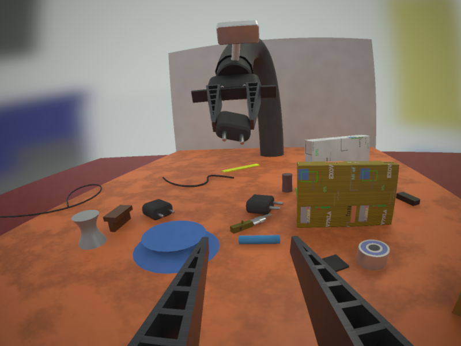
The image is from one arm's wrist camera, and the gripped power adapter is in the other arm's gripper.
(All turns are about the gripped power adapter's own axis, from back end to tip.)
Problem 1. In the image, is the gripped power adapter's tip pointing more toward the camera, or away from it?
Toward
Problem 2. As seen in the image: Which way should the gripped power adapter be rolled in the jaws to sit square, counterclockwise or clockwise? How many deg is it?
Counterclockwise, 17 degrees
